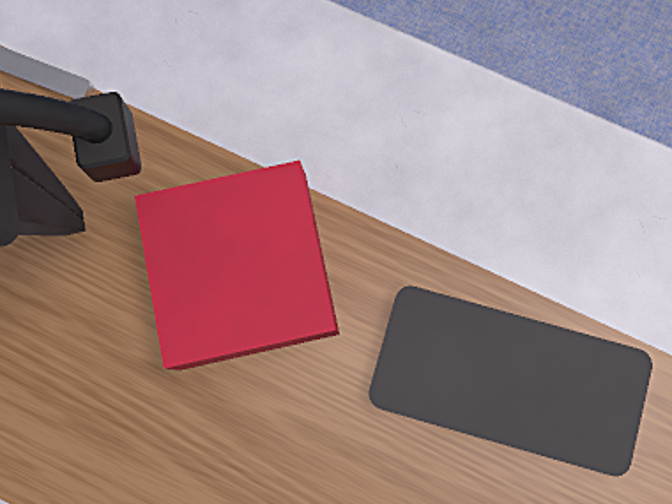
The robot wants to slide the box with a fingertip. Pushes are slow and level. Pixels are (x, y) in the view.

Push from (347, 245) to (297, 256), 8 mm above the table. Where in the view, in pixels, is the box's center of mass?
(239, 266)

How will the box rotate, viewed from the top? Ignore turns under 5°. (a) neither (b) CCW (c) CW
a
